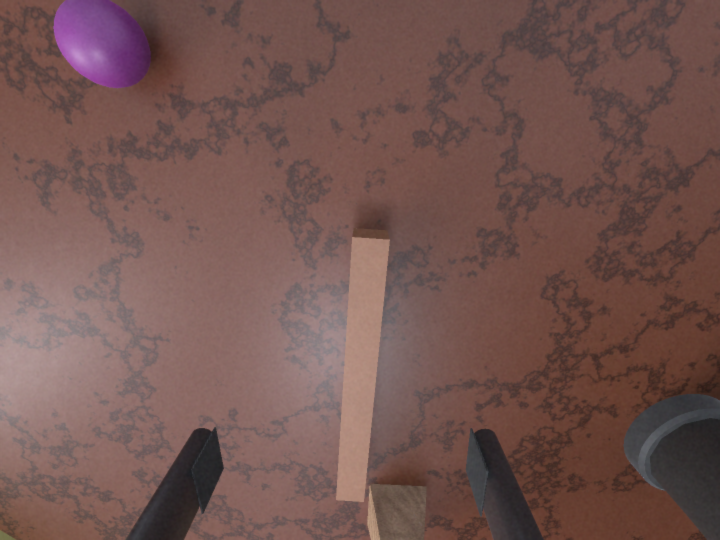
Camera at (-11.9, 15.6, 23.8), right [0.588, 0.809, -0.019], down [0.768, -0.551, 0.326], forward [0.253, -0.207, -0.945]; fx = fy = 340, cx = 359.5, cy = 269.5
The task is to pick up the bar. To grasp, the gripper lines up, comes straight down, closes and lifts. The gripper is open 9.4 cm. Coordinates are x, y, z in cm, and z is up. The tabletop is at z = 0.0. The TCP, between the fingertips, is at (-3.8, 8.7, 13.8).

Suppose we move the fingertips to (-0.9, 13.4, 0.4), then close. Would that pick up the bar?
No.
